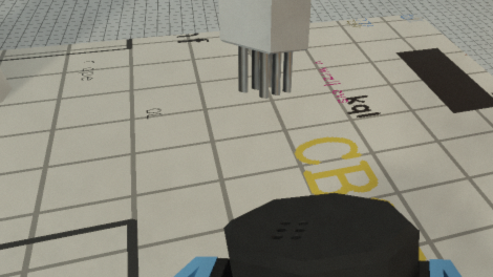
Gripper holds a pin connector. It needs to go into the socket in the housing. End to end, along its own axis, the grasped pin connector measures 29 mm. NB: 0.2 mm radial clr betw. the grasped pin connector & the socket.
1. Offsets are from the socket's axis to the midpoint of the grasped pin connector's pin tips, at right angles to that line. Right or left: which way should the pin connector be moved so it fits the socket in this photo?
right
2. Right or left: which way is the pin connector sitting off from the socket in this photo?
left
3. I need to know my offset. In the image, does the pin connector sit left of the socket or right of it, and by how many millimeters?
Left of it, 1.2 mm
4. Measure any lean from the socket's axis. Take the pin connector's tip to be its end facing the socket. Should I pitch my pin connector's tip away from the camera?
No.
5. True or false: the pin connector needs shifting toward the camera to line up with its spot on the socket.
False
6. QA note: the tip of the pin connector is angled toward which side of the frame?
Left
